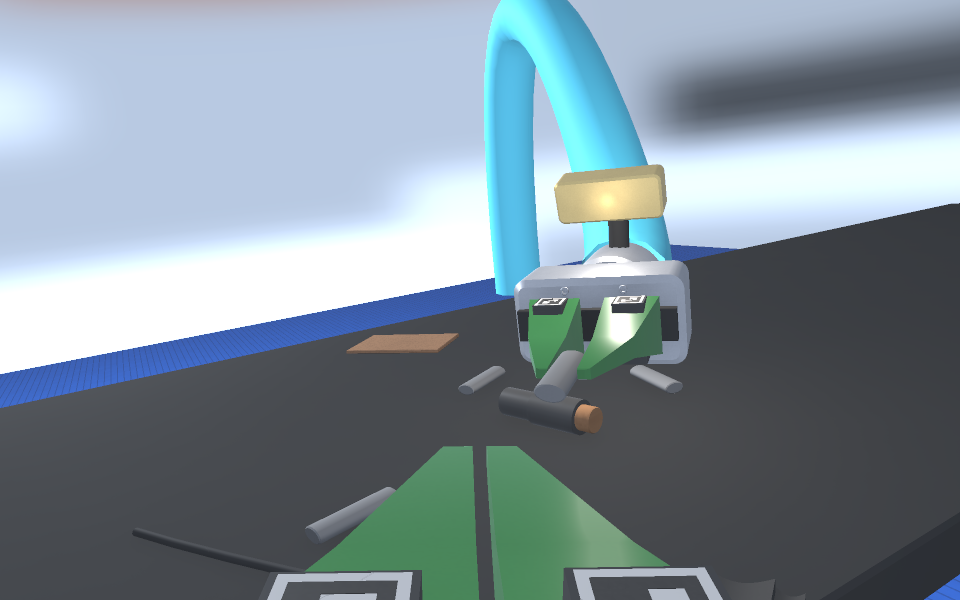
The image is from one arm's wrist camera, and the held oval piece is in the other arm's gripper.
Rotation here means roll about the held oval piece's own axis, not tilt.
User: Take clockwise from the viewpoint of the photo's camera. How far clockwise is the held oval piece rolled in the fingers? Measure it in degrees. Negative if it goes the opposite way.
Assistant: 9

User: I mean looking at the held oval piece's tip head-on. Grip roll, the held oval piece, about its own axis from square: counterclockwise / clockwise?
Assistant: clockwise
